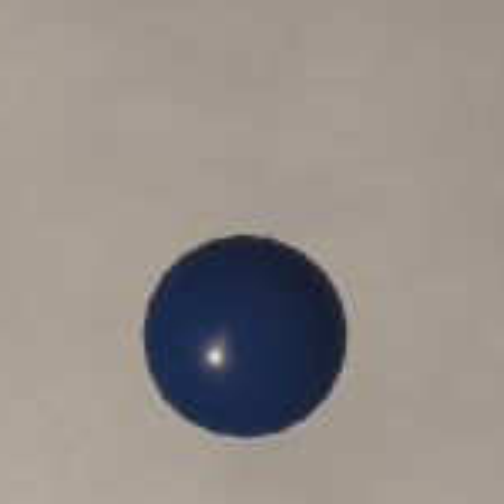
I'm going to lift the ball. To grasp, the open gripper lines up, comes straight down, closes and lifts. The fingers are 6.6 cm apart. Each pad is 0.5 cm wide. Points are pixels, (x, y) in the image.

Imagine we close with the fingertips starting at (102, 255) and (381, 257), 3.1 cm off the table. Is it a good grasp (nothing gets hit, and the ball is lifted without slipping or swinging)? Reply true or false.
false
